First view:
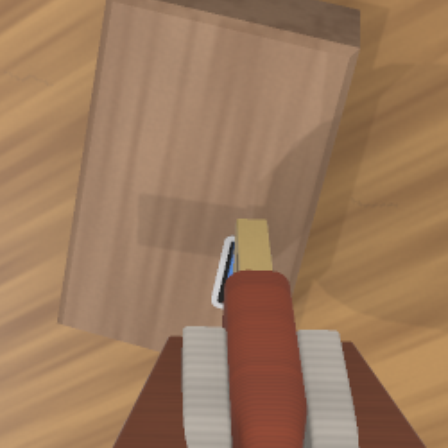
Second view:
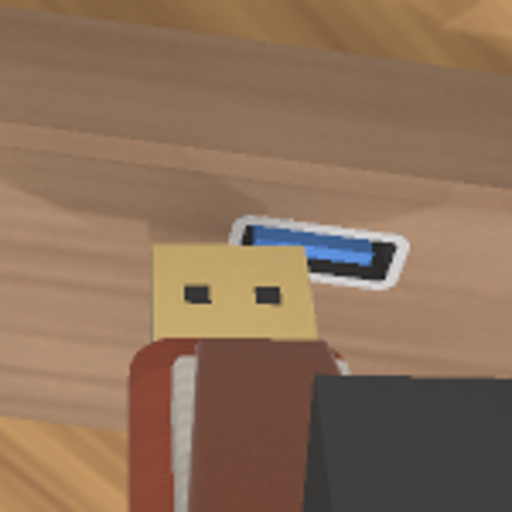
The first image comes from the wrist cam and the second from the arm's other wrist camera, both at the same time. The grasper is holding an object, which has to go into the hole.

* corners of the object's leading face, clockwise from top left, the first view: (236, 217), (267, 218), (261, 282), (231, 281)
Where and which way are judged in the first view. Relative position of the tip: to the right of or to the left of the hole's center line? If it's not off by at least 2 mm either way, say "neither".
neither
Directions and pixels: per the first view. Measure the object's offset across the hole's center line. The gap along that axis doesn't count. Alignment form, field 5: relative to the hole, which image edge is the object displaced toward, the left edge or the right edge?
Right edge
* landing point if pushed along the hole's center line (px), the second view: (226, 237)
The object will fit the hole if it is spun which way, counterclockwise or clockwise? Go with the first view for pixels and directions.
clockwise
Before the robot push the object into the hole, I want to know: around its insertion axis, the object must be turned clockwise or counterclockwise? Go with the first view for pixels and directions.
Clockwise
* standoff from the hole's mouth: 2.7 mm
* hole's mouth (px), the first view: (238, 275)
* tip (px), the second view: (227, 265)
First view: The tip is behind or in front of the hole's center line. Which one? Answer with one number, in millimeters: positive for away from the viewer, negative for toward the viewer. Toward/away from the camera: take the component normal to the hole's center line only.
-7.3
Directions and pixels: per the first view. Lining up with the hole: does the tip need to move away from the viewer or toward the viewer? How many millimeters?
7.3 mm away
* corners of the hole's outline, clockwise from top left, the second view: (246, 223), (398, 243), (384, 282), (234, 262)
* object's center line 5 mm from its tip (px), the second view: (230, 311)
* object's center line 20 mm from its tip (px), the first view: (258, 359)
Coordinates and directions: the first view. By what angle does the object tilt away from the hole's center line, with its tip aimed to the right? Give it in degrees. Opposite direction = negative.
-10
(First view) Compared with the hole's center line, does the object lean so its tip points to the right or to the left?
left
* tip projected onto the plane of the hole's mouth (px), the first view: (251, 238)
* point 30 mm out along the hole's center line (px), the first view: (209, 442)
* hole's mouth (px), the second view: (316, 253)
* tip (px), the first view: (249, 250)
